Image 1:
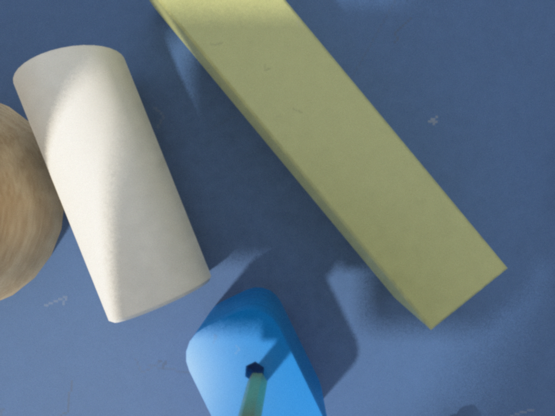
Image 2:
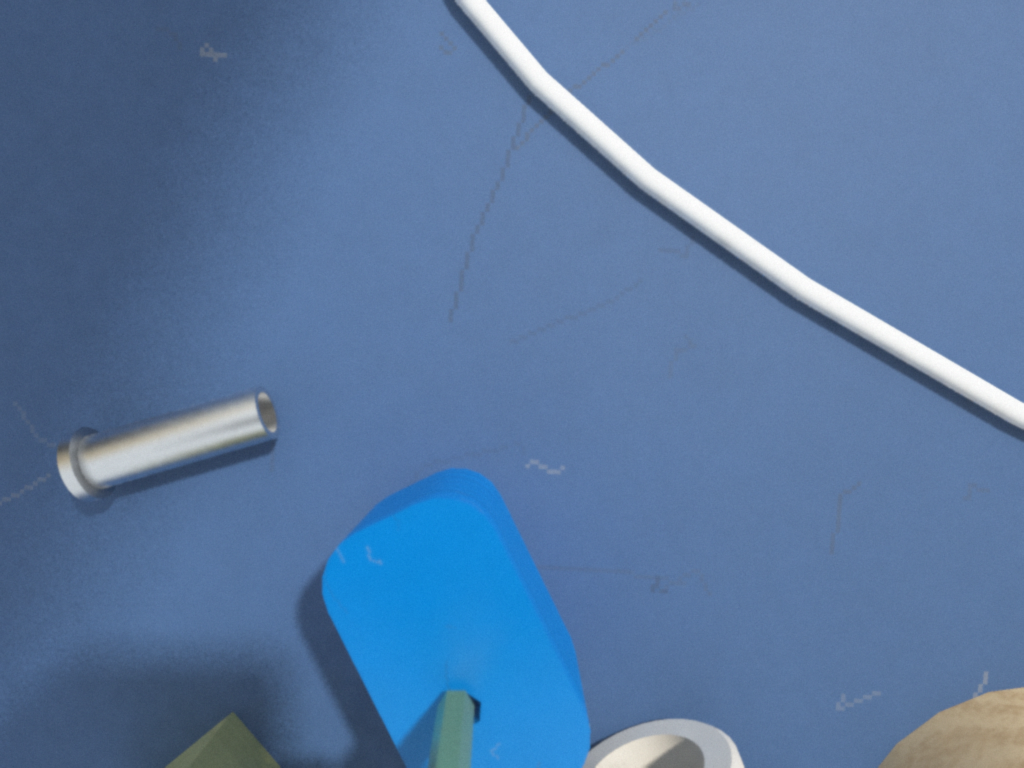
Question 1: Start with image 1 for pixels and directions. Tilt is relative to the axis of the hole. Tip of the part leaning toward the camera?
Yes
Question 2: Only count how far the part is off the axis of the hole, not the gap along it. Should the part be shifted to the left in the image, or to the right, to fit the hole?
It should be shifted to the left.
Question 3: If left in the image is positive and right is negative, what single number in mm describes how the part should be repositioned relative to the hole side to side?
+1.1 mm
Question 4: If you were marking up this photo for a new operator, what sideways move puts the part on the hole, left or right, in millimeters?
Left, 1.1 mm
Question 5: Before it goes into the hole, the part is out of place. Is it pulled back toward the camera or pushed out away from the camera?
Pushed out
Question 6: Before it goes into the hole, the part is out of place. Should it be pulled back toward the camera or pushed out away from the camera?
Pulled back
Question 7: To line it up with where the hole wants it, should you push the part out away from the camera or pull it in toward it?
Pull in
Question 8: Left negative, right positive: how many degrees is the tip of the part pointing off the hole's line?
2°
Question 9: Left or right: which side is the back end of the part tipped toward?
Left
